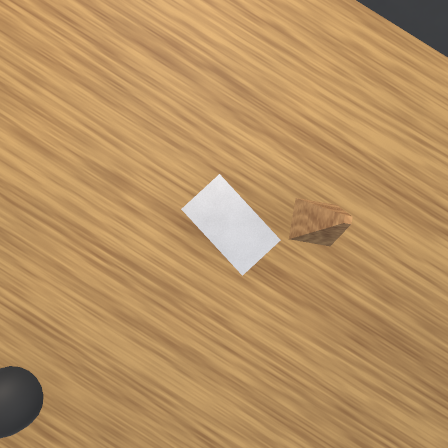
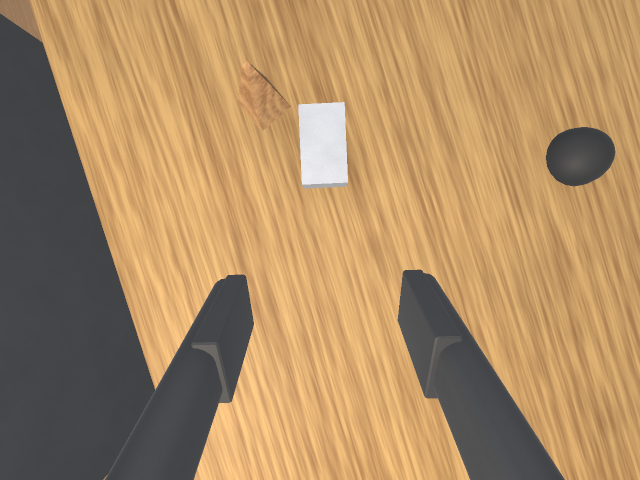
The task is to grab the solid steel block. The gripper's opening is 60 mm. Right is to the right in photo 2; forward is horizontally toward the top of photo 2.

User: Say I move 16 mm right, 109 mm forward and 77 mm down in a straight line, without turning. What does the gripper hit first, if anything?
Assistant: Nothing
